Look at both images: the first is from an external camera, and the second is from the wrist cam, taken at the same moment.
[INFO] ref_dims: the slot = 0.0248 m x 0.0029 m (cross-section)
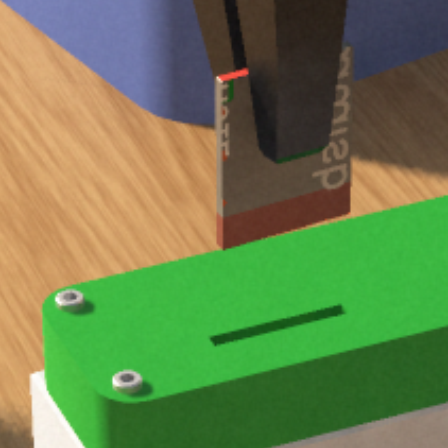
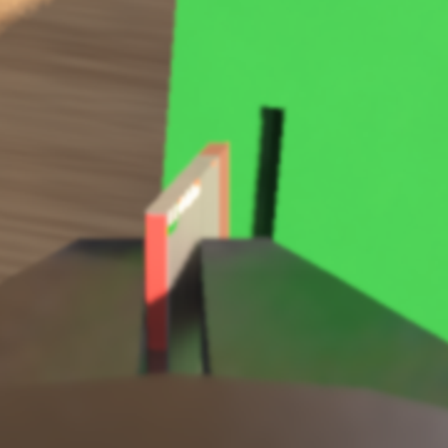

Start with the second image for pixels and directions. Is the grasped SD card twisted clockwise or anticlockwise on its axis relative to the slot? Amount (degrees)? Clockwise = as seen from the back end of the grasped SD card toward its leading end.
anticlockwise, 4°
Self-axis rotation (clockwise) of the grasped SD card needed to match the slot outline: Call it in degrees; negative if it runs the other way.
4
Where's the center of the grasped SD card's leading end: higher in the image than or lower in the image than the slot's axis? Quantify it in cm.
0.0 cm
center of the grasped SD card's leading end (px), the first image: (283, 229)
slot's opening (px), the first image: (278, 325)
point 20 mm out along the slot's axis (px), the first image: (279, 225)
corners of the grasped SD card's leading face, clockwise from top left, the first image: (216, 245), (344, 208), (350, 214), (222, 251)
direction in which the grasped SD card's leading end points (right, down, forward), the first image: [0.06, 0.80, 0.60]
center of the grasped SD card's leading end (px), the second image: (218, 256)
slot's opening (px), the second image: (263, 214)
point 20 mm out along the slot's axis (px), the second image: (234, 257)
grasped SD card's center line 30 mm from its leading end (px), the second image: (161, 339)
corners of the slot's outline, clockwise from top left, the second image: (259, 105), (285, 108), (266, 319), (241, 316)
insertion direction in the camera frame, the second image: [0.19, -0.24, 0.95]
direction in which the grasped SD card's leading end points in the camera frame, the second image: [0.19, -0.24, 0.95]
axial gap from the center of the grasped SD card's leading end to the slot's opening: 2.0 cm
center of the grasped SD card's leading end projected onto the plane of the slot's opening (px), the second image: (248, 213)
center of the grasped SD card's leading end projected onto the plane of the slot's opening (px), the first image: (283, 329)
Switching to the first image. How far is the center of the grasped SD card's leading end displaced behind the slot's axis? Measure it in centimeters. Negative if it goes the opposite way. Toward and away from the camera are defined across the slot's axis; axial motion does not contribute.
-0.1
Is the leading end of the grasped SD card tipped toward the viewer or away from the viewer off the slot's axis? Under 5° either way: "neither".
neither
